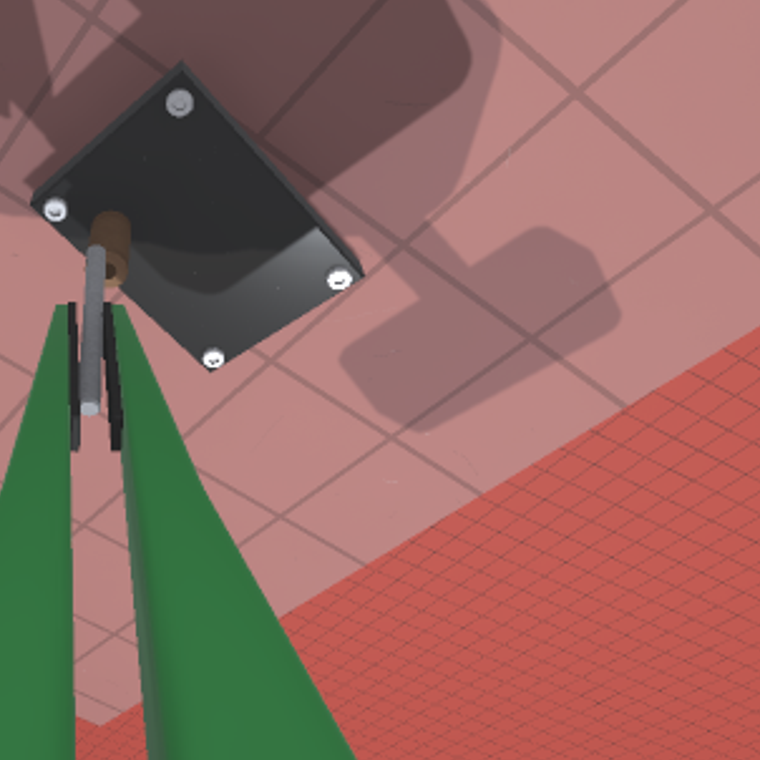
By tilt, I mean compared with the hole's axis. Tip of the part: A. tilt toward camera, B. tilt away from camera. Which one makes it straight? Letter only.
B

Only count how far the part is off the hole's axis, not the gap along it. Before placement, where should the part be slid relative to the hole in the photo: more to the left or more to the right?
It should be slid more to the right.

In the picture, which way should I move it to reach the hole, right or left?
right

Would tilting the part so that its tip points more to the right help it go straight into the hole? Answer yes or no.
yes

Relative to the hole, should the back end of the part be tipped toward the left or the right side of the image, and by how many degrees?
Toward the left side, 3 degrees

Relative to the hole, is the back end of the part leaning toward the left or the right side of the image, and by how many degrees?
Toward the right side, 3 degrees

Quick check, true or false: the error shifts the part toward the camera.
True

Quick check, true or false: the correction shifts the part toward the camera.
False
